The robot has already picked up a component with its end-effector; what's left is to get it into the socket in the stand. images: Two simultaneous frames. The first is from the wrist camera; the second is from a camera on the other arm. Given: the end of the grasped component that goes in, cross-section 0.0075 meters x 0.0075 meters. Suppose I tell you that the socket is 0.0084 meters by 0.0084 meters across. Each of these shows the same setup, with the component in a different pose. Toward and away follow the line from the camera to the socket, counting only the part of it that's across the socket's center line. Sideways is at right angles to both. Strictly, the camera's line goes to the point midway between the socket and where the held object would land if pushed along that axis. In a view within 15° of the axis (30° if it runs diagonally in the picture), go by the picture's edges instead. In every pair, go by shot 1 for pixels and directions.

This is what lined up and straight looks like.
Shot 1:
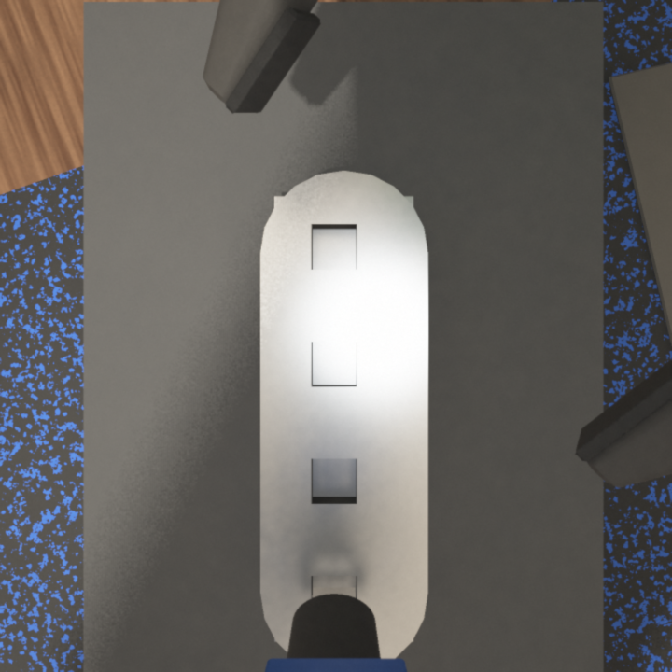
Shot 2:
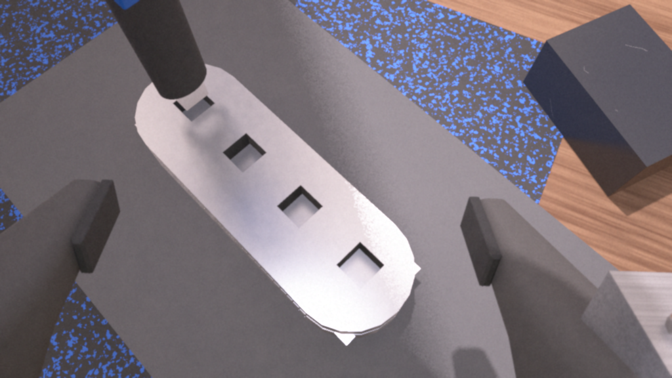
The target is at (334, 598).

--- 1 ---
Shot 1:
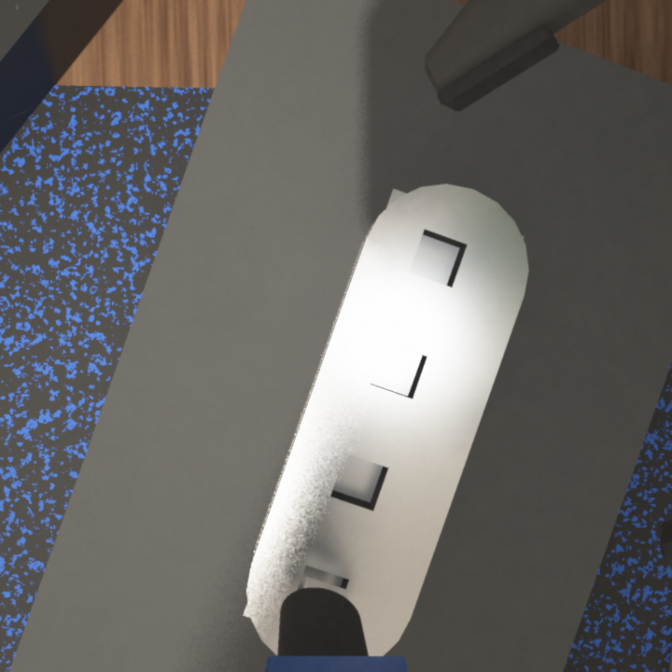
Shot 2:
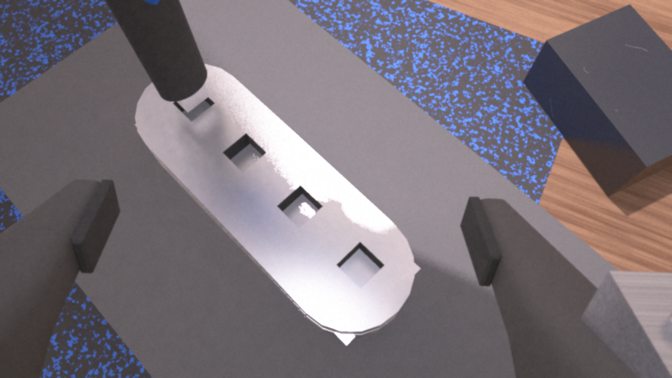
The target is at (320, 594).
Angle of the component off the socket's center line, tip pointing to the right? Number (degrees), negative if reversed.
0

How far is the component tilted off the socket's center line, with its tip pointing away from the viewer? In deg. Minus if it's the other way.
0

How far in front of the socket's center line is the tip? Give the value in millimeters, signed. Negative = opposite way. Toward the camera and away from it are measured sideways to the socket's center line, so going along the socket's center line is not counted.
0

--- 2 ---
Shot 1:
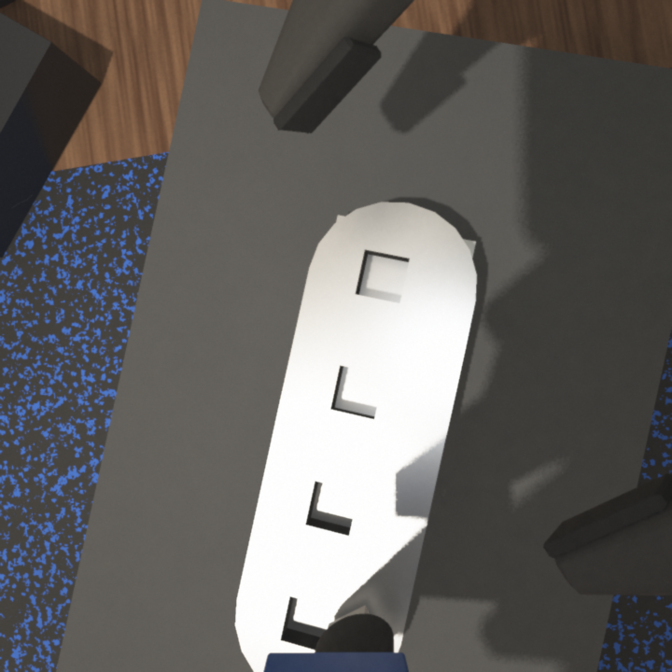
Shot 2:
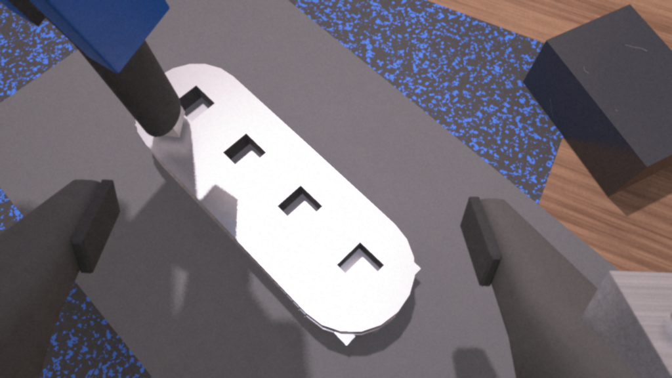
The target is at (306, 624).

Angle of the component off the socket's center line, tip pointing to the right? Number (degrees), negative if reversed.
-2

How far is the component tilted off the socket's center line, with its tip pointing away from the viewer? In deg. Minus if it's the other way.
+4
